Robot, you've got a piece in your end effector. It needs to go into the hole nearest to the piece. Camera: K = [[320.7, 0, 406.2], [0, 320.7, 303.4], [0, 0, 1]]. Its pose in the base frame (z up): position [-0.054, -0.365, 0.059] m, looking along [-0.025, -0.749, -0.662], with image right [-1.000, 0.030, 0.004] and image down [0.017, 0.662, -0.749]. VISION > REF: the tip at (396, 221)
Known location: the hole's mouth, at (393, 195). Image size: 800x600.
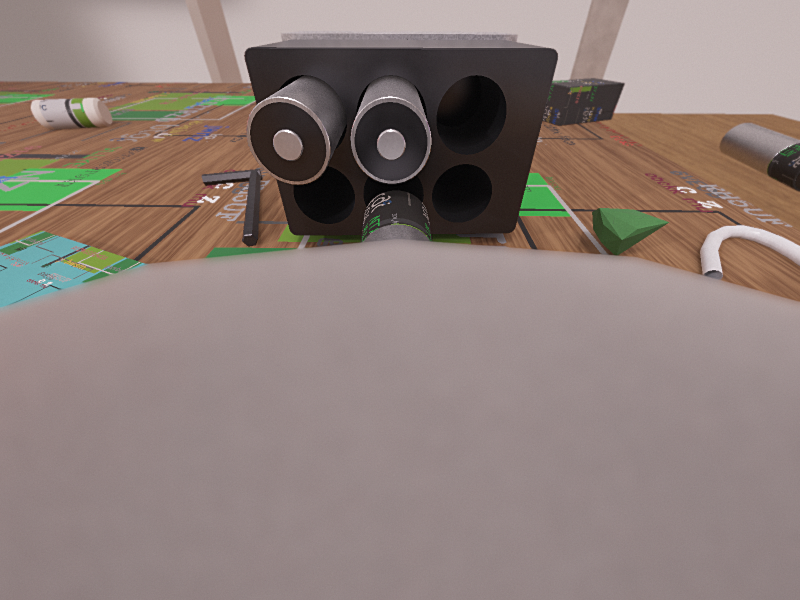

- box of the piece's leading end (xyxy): [364, 190, 428, 248]
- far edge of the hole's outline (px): (393, 223)
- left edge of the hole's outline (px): (363, 195)
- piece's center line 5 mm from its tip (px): (396, 228)
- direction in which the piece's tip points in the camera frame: [-0.04, -0.68, 0.73]
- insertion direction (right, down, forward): [-0.03, -0.66, 0.75]
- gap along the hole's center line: 23.6 mm
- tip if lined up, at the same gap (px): (393, 225)
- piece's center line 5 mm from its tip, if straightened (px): (396, 228)
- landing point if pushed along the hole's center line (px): (395, 192)
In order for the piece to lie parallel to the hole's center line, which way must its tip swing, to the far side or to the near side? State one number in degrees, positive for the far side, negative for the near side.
1.4
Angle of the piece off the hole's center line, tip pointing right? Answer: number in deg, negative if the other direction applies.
-0.3
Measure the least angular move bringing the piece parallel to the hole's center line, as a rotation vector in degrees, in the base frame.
[1, 0, 0]
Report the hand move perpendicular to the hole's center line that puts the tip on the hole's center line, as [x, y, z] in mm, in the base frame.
[0.9, 0.0, -1.4]
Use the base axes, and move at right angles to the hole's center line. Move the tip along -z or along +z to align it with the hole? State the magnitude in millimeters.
-z, 1.4 mm
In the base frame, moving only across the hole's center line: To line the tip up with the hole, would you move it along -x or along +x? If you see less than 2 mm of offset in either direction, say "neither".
neither
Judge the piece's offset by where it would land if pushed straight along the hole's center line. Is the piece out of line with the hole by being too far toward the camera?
Yes
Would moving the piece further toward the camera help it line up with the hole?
No
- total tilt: 1.4 deg
